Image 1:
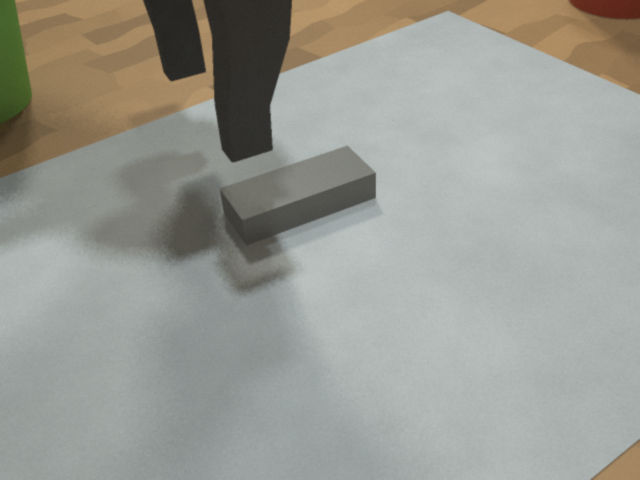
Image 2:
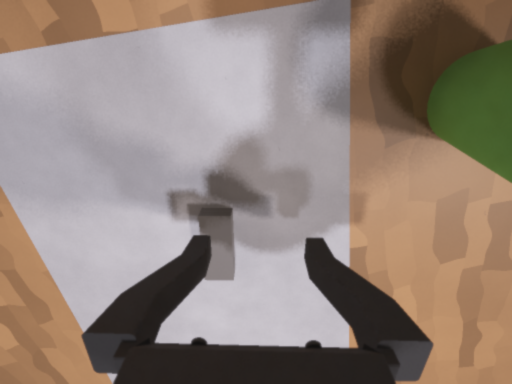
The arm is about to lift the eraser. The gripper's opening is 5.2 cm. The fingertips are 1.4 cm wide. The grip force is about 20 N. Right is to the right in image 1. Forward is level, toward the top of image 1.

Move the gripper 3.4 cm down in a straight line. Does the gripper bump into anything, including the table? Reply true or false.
true
